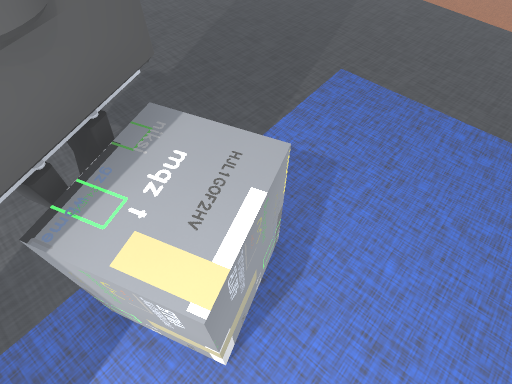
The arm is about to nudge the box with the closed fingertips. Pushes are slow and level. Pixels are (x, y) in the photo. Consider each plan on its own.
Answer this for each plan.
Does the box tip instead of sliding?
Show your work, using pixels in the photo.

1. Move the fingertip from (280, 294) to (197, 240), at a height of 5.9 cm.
Center of mass: (189, 238)
The push is 5.9 cm up, and the edge of the base is 4.2 cm past the center of mass.
Tipping takes table friction over about 0.7, and most tables have less.
Answer: No

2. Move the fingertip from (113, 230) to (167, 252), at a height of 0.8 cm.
Center of mass: (189, 238)
The push is 0.8 cm up, and the edge of the base is 4.0 cm past the center of mass.
Tipping takes table friction over about 5.0, and most tables have less.
Answer: No

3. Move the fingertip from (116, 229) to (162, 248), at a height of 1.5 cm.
Center of mass: (189, 238)
The push is 1.5 cm up, and the edge of the base is 4.0 cm past the center of mass.
Tipping takes table friction over about 2.7, and most tables have less.
Answer: No

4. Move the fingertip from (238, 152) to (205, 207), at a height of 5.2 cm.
Center of mass: (189, 238)
The push is 5.2 cm up, and the edge of the base is 4.5 cm past the center of mass.
Tipping takes table friction over about 0.9, and most tables have less.
Answer: No

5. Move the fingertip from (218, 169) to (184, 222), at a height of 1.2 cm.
Center of mass: (189, 238)
The push is 1.2 cm up, and the edge of the base is 4.9 cm past the center of mass.
Tipping takes table friction over about 4.1, and most tables have less.
Answer: No

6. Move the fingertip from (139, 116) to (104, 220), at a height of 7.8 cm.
Center of mass: (189, 238)
The push is 7.8 cm up, and the edge of the base is 4.7 cm past the center of mass.
Tipping takes table friction over about 0.6, and most tables have less.
Answer: No
